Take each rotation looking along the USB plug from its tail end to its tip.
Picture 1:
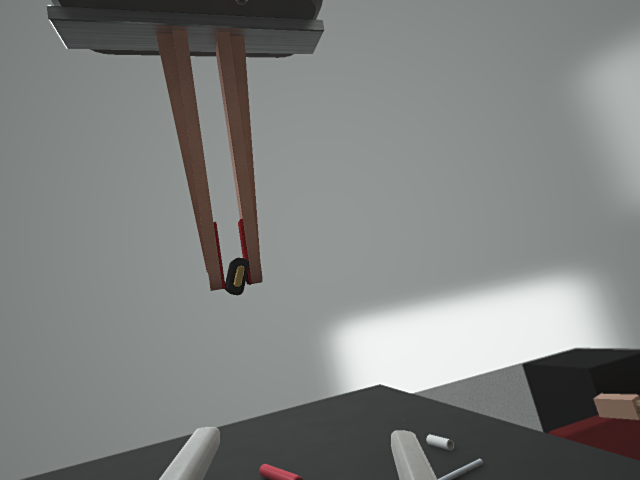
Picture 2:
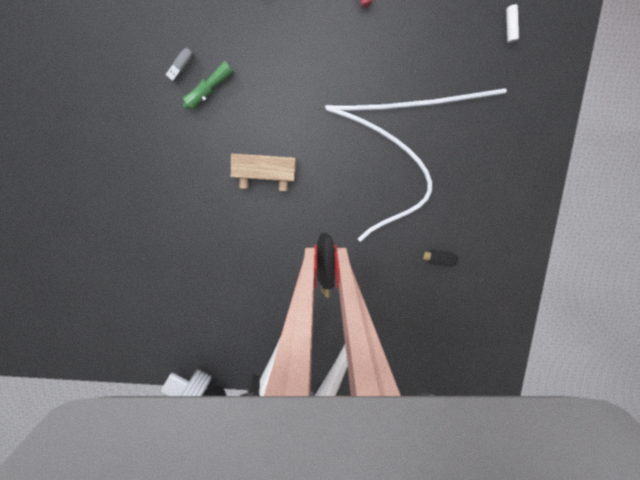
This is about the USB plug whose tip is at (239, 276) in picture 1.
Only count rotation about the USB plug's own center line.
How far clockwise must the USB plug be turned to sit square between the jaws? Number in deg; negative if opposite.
20

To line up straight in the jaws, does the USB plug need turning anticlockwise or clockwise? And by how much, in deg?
Clockwise, 20 degrees
